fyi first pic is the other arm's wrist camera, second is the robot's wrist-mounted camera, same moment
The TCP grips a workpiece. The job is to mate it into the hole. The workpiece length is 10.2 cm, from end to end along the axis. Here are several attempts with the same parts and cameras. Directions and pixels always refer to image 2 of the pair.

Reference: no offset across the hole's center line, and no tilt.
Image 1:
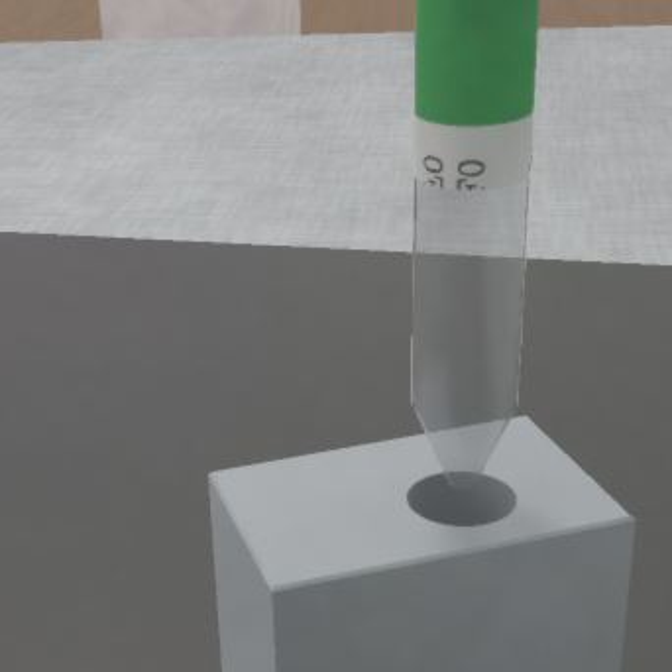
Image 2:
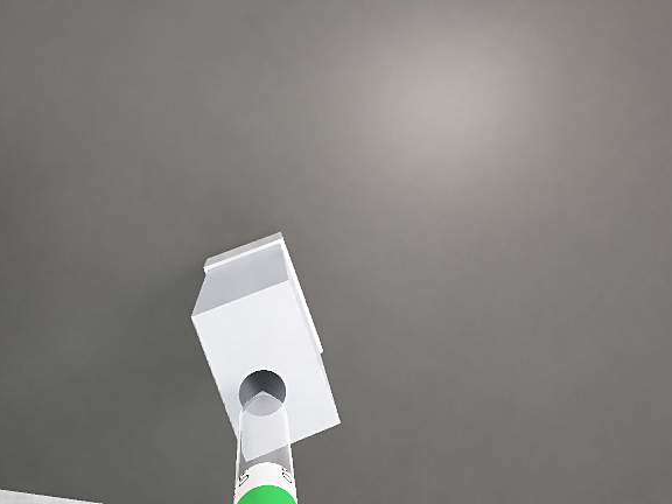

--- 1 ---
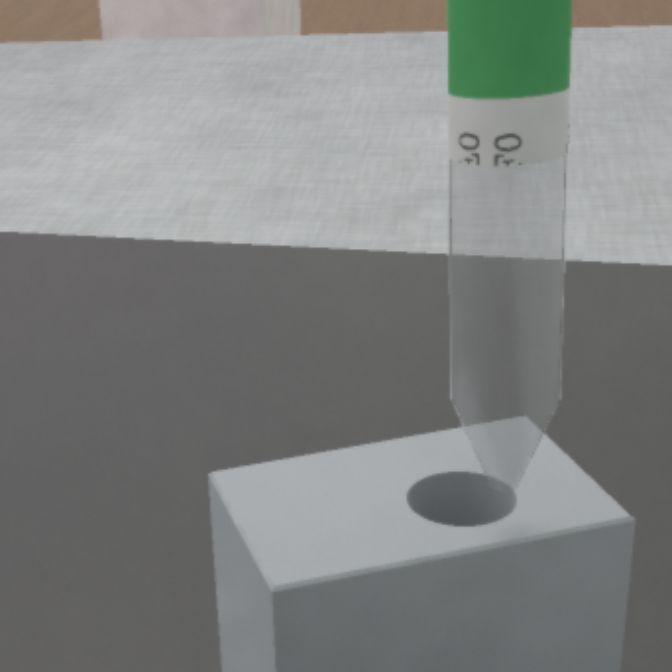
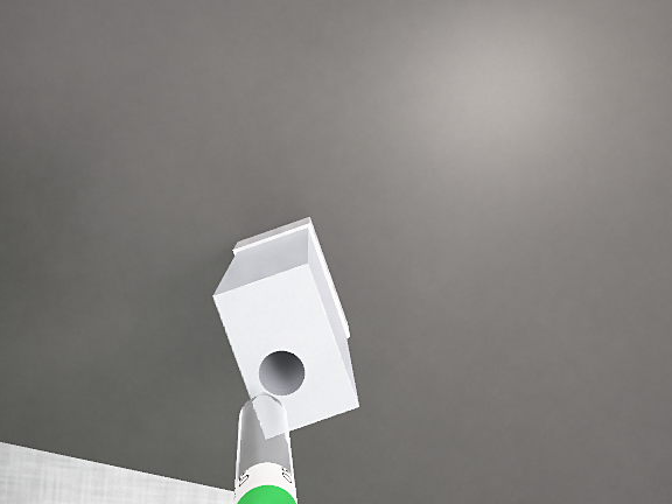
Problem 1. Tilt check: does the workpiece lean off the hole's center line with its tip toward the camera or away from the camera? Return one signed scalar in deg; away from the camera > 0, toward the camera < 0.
2.0

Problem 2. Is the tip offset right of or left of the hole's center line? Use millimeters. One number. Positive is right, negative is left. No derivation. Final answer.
-6

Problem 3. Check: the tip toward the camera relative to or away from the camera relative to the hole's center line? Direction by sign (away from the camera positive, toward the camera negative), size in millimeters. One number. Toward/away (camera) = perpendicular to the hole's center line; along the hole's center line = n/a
7
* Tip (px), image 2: (262, 397)
